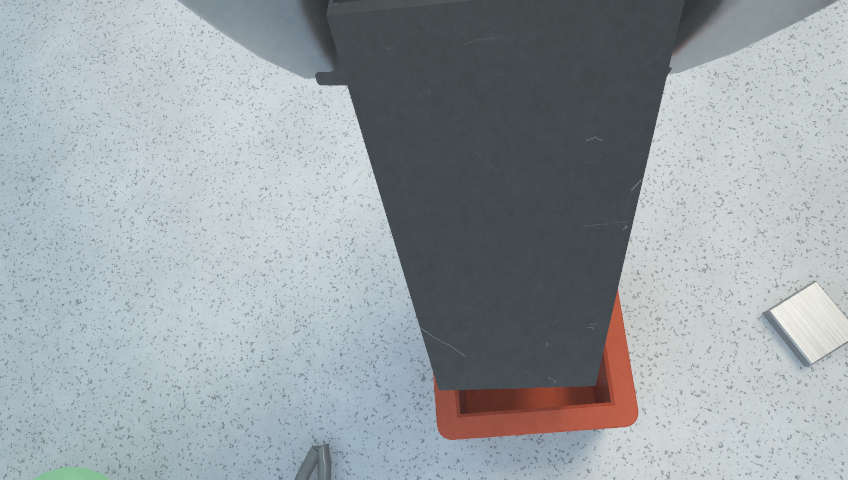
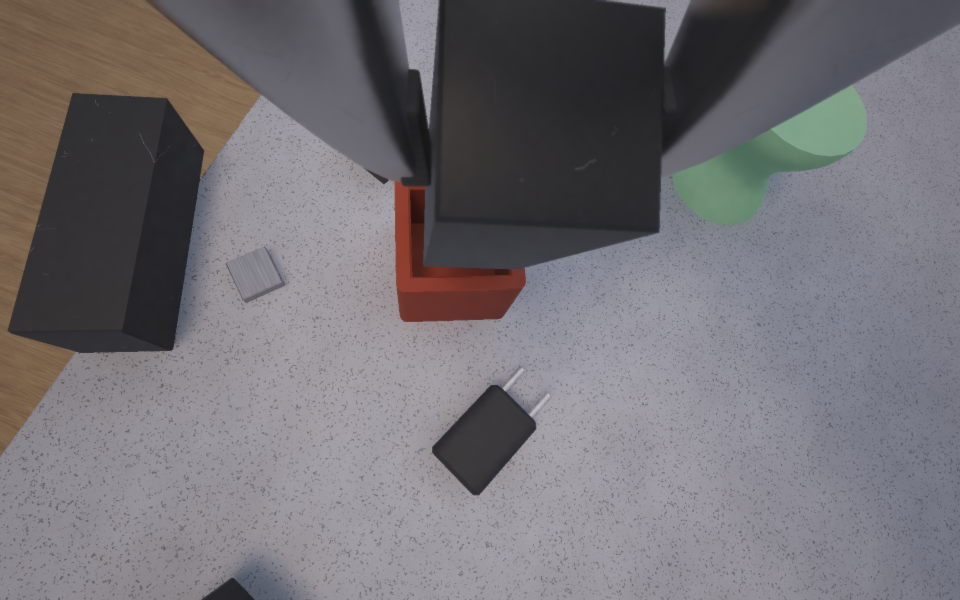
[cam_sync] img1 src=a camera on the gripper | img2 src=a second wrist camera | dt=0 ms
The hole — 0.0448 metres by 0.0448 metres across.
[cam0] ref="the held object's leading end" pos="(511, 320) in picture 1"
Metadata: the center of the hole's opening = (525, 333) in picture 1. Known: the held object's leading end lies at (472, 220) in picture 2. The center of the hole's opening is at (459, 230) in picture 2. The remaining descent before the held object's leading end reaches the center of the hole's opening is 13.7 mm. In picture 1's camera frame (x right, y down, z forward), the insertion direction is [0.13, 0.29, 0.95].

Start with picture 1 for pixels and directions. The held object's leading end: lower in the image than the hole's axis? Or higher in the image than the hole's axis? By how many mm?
2 mm higher
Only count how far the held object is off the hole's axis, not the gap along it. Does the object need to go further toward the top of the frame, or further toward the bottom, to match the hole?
Further toward the bottom
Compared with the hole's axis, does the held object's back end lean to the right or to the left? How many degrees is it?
0.6° left
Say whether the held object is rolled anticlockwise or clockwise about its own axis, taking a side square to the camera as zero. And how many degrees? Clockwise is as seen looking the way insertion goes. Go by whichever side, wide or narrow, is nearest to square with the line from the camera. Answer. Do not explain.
1.2° anticlockwise
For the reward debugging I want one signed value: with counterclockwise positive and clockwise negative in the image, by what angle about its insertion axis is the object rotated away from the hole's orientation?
-3.0°
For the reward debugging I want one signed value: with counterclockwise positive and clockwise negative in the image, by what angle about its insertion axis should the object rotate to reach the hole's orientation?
3.0°
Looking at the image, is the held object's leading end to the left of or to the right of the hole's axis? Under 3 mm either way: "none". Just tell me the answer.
left
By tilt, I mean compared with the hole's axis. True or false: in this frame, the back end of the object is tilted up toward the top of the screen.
True
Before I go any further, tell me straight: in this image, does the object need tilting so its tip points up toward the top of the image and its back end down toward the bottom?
Yes
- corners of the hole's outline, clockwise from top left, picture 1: (447, 270), (588, 256), (611, 402), (460, 414)
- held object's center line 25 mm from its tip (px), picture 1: (509, 274)
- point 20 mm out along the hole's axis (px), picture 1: (527, 322)
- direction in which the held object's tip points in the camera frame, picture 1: [0.13, 0.57, 0.81]
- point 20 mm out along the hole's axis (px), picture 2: (463, 209)
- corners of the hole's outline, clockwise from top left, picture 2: (409, 188), (501, 189), (510, 274), (412, 276)
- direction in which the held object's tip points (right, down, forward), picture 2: [-0.14, -0.01, 0.99]
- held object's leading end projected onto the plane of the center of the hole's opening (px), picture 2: (468, 234)
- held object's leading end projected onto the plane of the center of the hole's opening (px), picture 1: (511, 328)
